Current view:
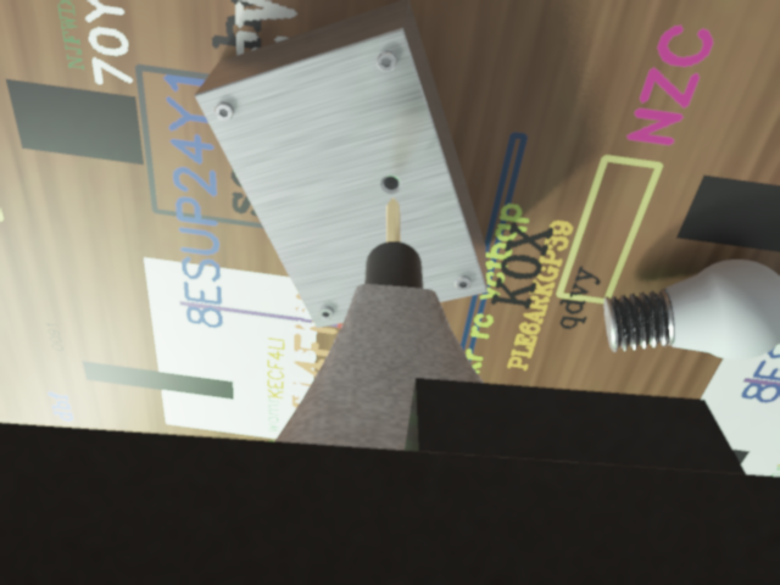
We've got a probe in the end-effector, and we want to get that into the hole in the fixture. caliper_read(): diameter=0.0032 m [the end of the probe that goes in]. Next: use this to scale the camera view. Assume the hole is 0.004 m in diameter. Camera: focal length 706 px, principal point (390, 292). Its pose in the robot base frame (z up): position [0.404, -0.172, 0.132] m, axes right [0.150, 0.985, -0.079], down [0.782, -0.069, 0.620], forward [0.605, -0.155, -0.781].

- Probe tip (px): (393, 198)
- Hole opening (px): (391, 184)
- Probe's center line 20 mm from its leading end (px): (393, 237)
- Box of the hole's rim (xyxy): [383, 177, 399, 191]
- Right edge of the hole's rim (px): (398, 185)
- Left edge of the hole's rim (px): (383, 183)
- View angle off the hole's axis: 30°
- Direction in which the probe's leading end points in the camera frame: [0.00, -0.54, 0.84]
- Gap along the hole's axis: 6 mm
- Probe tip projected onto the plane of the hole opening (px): (395, 185)

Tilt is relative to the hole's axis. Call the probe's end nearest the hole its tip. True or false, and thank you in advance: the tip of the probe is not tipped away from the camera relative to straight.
False

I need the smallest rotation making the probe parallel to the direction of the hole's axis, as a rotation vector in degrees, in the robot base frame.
[5, 5, 0]

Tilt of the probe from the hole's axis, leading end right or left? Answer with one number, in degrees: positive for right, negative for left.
-4

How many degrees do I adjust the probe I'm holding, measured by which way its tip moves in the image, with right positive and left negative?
4°

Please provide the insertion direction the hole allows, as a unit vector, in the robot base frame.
[0.00, 0.00, -1.00]

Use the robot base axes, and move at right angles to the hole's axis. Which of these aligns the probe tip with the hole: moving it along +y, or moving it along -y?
-y

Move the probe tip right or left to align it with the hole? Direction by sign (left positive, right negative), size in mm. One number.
1

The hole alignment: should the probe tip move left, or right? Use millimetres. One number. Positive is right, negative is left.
-1
